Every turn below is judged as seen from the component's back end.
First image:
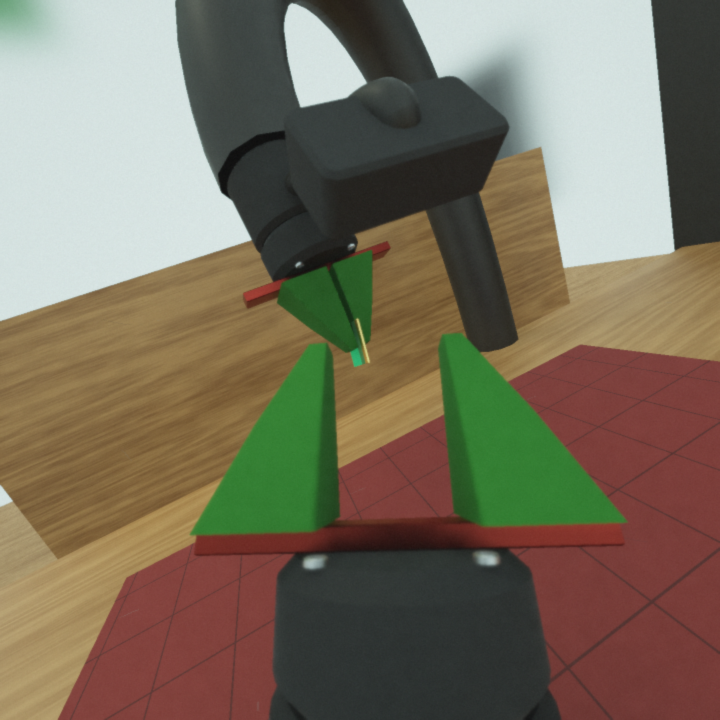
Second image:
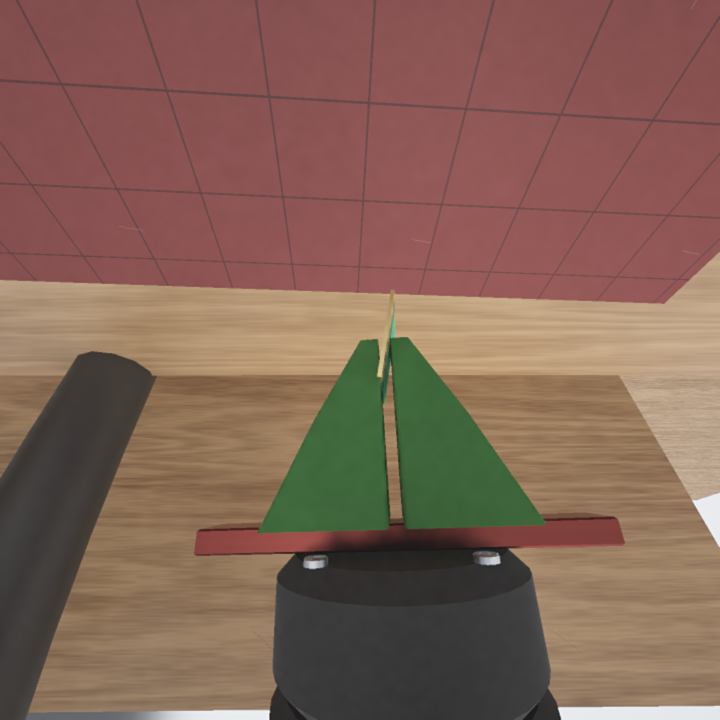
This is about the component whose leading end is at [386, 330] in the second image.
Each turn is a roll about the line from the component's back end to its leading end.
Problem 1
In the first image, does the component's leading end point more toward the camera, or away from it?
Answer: toward
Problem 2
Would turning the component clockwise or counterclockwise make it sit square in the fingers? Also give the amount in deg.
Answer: clockwise, 11.5°
